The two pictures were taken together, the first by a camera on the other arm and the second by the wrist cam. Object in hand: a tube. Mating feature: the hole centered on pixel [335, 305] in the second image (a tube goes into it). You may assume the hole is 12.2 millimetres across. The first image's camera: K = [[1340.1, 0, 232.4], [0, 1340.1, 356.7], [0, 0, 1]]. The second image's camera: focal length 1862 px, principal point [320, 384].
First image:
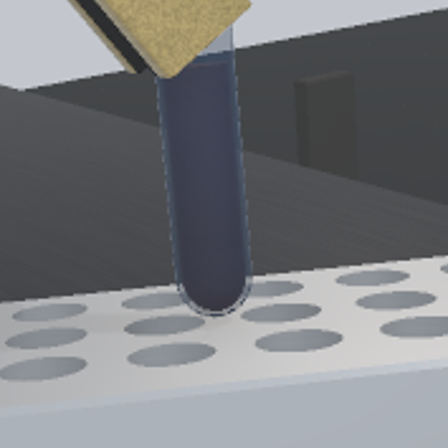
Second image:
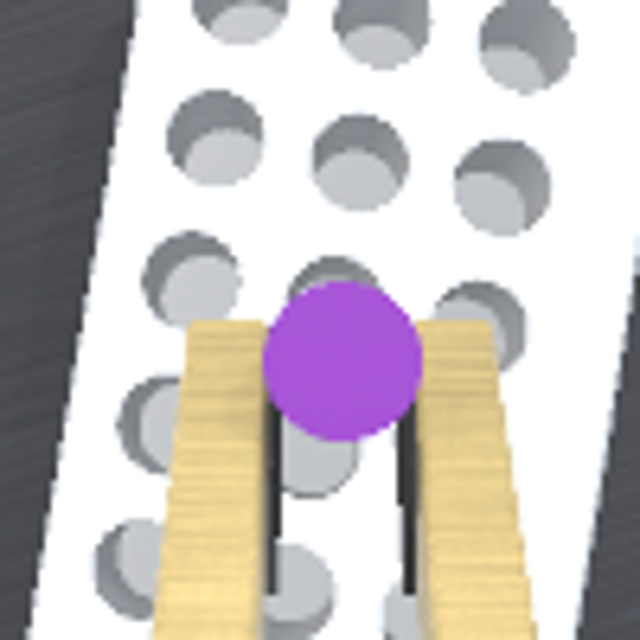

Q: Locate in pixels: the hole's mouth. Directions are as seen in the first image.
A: [281, 312]
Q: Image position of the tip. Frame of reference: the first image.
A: [217, 315]
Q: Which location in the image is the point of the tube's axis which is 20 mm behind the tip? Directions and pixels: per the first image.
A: [205, 180]
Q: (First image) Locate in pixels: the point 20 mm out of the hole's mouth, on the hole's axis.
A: [270, 179]
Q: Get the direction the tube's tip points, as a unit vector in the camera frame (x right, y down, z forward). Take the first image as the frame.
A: [0.08, 0.96, 0.26]
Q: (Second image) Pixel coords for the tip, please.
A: [334, 386]
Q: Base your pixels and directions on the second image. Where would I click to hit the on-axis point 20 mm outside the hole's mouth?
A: [336, 292]
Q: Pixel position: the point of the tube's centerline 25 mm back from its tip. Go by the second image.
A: [336, 379]
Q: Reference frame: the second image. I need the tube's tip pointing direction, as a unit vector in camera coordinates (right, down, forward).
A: [0.00, 0.03, 1.00]
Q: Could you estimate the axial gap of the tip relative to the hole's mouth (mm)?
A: 1.0
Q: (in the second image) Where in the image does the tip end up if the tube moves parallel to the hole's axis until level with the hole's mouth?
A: [334, 387]
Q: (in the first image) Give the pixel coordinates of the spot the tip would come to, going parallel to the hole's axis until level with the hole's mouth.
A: [217, 321]
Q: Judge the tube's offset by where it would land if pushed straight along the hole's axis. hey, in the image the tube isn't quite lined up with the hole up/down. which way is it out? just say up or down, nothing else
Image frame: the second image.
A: down
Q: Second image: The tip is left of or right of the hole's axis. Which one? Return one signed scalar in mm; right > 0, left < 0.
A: -0.1
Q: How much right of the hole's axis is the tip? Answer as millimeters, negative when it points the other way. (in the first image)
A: -9.5
